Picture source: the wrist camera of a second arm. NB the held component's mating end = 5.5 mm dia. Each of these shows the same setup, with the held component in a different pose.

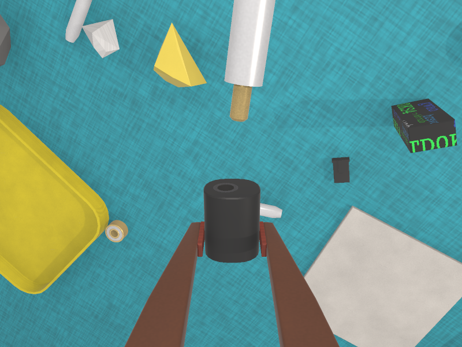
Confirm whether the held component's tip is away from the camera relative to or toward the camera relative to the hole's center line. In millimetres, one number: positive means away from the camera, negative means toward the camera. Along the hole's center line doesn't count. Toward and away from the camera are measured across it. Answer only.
-6

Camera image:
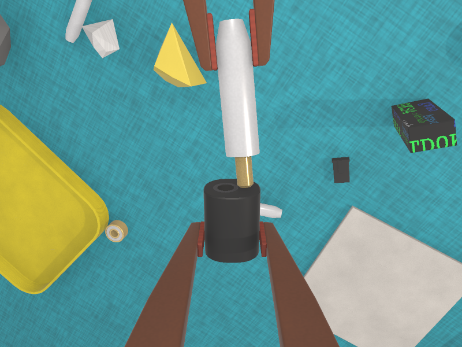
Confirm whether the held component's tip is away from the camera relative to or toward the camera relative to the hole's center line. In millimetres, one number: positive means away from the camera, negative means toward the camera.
0

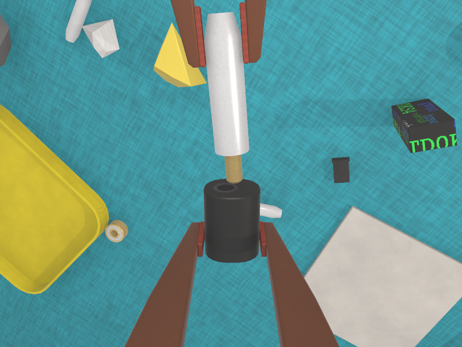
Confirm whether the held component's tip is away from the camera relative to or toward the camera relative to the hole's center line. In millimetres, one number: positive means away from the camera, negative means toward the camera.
1

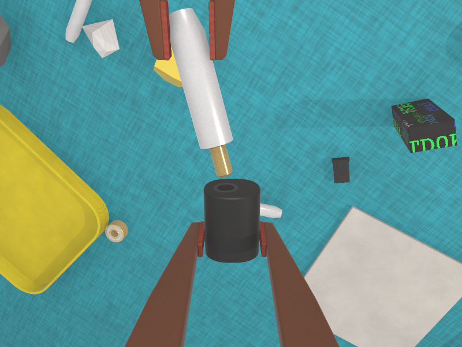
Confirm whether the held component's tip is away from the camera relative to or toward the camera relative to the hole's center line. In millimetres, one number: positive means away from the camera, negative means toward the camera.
0

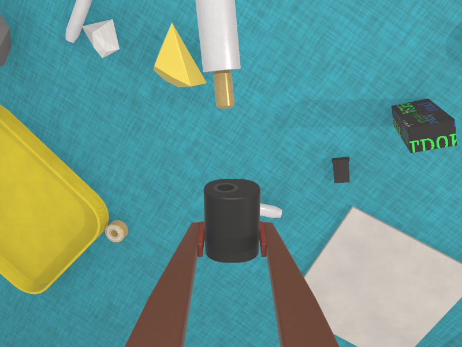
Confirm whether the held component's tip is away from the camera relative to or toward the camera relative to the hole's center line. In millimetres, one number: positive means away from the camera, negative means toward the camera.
-4

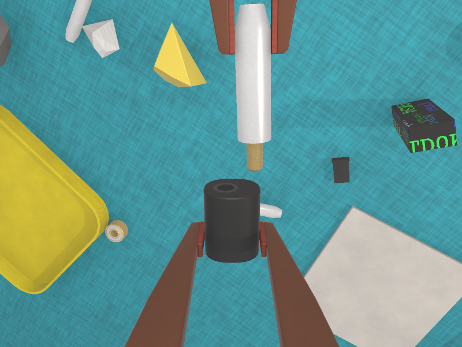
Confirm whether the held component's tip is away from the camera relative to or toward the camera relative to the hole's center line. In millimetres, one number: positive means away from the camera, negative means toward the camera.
6

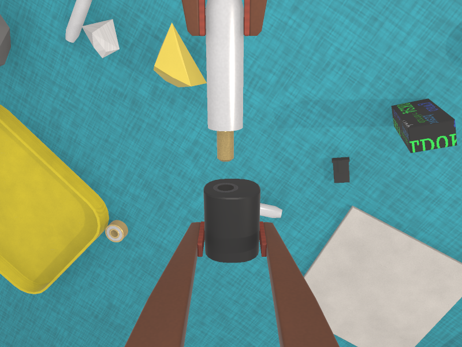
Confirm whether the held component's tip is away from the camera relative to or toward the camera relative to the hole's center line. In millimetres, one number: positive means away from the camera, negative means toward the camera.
0

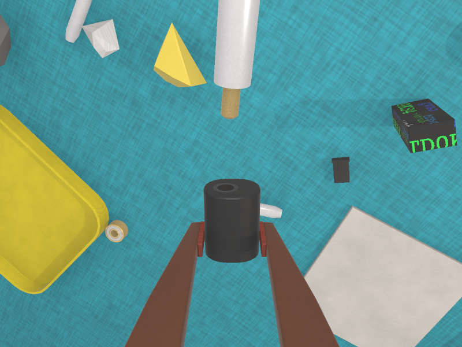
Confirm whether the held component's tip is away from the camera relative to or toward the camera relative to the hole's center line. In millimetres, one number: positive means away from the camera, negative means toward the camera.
-1
